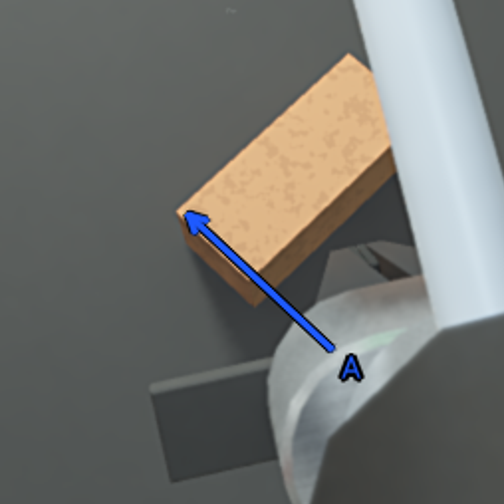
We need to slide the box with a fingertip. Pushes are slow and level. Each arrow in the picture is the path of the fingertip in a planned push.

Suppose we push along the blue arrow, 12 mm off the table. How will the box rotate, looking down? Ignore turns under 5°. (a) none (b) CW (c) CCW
b
